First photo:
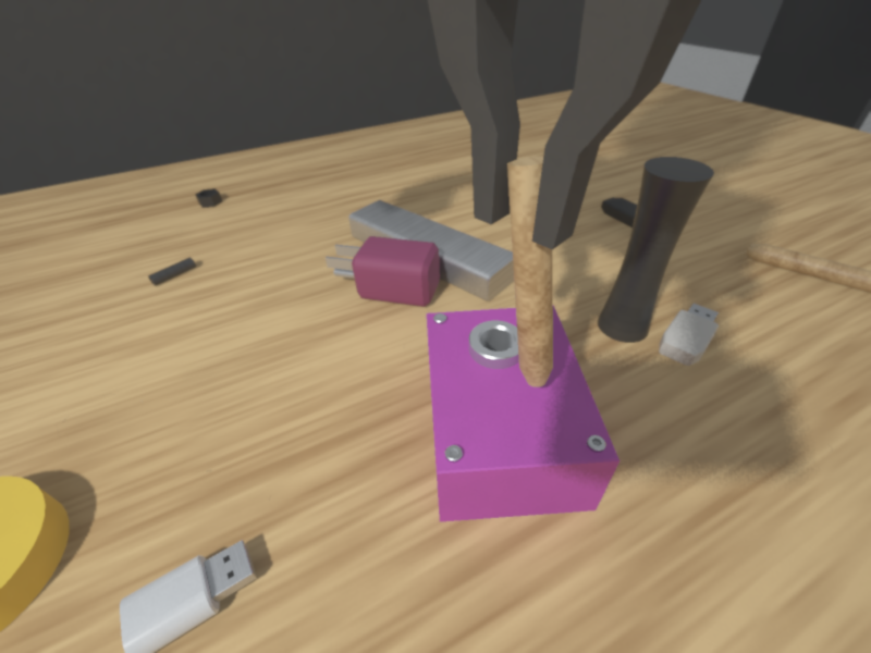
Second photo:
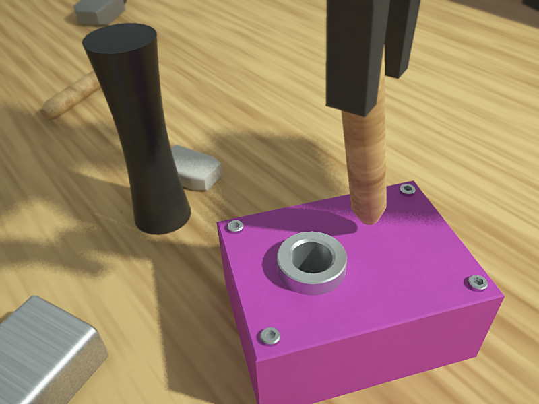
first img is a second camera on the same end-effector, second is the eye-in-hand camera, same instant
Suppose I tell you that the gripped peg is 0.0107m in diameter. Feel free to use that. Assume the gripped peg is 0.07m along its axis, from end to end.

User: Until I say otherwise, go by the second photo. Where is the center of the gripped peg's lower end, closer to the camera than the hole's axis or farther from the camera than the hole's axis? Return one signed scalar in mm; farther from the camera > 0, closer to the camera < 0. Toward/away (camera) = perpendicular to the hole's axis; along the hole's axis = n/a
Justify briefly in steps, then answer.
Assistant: The second photo: tip at [369, 217], hole at [311, 255]
The first photo: tip at [536, 381], hole at [497, 338]
Let g be the gap along the axis, d the offset away from the second photo's camera, and s the offset to the right in the second photo
s ≈ 16.2 mm
In the second photo it looks 13.0 mm out along the axis: 0.67 g + 0.74 d - 0.06 s = 13.0
In the first photo it looks 14.1 mm across the axis (right is positive): 0.98 d - 0.22 s = 14.1
Solving: g = 0.9 mm, d = 18.0 mm
=> +18.0

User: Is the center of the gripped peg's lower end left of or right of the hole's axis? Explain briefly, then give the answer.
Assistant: Tip at [369, 217], hole at [311, 255]
Gap along the axis ≈ 0.8 mm
Pushed straight in, it lands at [369, 218]
Its miss has a component of 53.4 px right
Scale that way ≈ 3.3 px/mm
Offset = 53.4 / 3.3 = 16.2 mm
=> Right

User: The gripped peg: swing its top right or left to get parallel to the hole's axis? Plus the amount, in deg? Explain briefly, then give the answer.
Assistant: Tip at [369, 217]
30 mm back along its center line: [365, 150]
If it were straight, that would be at [380, 138]
The difference has a component of 14.7 px left
At about 3.73 px/mm, that's 14.7 / 3.73 = 3.9 mm
Its top leans asin(3.9 / 30) = 7° that way, so its tip points right
=> 7 degrees right

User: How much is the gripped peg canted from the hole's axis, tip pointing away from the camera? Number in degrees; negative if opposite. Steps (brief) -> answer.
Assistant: If it were straight, the gripped peg would be seen about 47° from end-on
It's seen about 37° from end-on
Its top leans 47 - 37 = 10° closer to the camera, so its tip points farther from the camera
=> +10
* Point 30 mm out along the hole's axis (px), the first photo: [503, 271]
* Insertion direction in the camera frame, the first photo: [0.03, 0.74, 0.67]
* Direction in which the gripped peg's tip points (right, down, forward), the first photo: [0.15, 0.85, 0.51]
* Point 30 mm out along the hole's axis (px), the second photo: [314, 176]
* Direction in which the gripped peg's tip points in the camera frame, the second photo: [0.19, 0.62, 0.76]
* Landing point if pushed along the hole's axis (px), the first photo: [536, 382]

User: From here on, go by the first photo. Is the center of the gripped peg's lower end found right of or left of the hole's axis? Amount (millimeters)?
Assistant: 15.4 mm right

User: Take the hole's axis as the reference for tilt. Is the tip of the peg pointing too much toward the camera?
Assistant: Yes

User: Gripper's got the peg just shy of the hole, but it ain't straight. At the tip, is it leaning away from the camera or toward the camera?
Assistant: Toward
